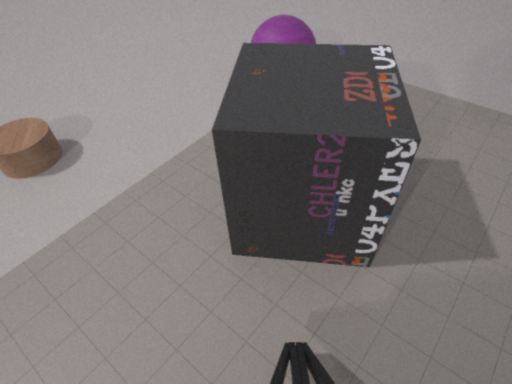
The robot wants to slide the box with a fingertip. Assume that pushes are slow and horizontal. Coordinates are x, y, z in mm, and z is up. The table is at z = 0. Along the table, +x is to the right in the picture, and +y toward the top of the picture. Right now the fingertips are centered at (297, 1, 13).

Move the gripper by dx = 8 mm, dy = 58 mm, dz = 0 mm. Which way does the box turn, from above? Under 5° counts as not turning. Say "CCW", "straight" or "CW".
straight

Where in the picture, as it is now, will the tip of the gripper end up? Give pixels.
(301, 225)

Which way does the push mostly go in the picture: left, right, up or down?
up

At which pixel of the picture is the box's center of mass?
(306, 156)
